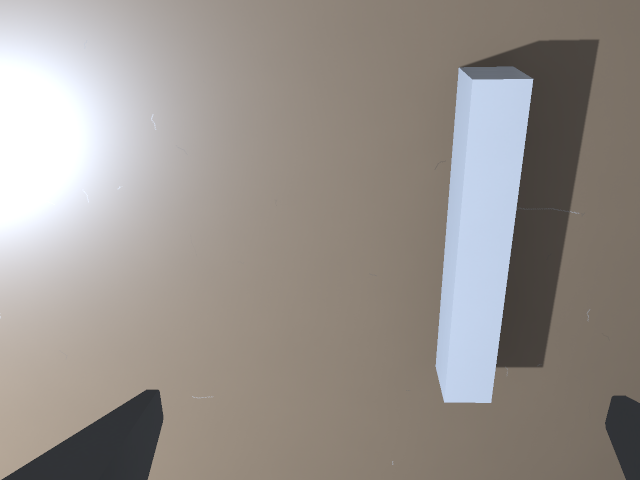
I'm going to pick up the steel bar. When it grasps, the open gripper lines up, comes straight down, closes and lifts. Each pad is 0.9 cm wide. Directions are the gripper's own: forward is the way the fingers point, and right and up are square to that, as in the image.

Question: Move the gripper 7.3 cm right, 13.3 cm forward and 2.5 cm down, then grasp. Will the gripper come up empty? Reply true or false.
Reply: false

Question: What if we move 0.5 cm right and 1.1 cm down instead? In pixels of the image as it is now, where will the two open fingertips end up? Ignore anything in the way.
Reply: (188, 444) and (619, 451)

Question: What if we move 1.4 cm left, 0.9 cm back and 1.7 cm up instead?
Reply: (63, 362) and (570, 369)
